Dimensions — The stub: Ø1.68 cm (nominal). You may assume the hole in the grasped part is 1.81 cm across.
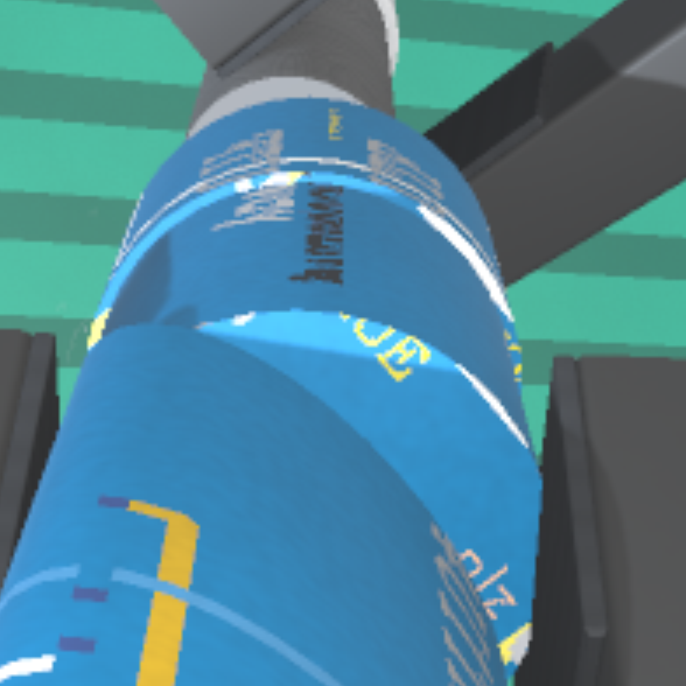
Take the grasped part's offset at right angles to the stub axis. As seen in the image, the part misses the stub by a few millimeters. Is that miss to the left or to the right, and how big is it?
To the right, 1.8 mm

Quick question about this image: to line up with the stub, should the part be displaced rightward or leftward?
It should be displaced leftward.

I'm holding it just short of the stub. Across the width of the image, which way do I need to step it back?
To the left.
